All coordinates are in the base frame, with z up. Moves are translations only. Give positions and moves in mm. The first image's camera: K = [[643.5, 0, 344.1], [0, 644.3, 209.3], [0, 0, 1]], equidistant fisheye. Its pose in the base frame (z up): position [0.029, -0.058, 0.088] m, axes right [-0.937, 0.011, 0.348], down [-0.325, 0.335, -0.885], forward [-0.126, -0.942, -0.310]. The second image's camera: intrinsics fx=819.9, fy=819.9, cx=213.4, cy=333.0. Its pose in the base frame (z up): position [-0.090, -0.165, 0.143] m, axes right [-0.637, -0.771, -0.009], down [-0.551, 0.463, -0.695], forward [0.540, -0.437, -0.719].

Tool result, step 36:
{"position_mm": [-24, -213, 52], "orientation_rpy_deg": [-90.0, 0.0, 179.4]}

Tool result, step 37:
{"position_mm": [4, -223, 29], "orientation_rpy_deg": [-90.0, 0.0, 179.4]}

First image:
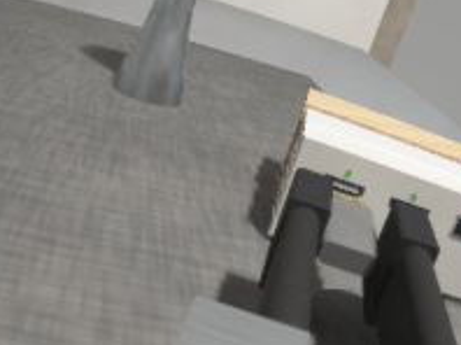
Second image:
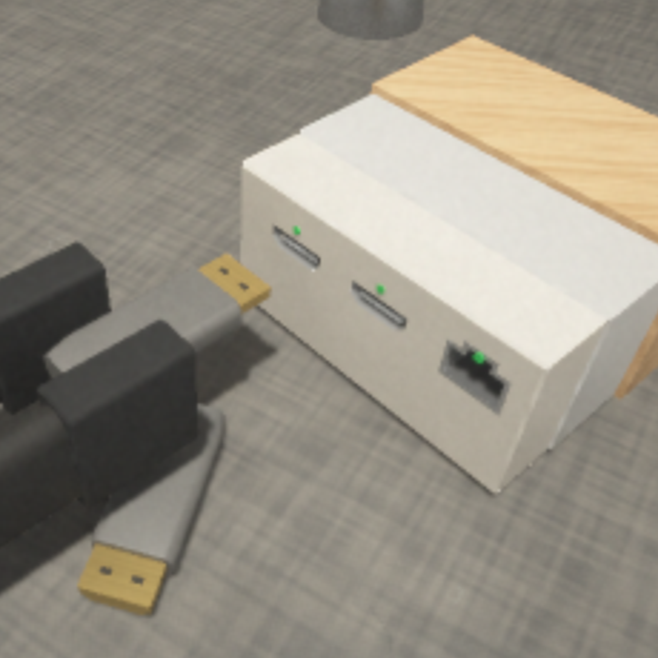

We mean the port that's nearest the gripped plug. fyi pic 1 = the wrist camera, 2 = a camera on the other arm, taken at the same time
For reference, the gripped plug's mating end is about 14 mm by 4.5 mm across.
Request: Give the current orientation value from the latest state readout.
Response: [-90.0, 0.0, 179.4]
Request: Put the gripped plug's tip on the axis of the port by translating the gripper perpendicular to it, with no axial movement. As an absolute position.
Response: [4, -223, 29]
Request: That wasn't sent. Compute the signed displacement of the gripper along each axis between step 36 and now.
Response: [28, -10, -23]
